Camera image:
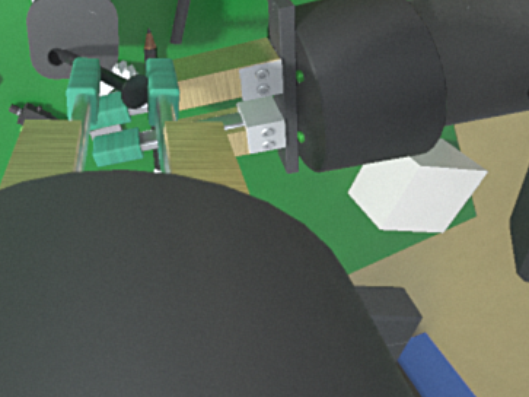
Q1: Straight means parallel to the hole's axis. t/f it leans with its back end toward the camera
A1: true
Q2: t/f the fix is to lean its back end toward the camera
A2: false
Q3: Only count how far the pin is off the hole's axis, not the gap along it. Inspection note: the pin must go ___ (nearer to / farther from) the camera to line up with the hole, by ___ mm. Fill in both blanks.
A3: Farther from, 2.8 mm
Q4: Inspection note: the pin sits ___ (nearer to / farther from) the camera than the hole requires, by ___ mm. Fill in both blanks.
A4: Nearer to, 2.8 mm
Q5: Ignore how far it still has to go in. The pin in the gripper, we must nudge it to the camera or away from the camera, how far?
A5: Away from the camera, 2.8 mm.
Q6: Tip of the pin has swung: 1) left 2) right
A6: 1
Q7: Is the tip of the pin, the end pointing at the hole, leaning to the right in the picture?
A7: No
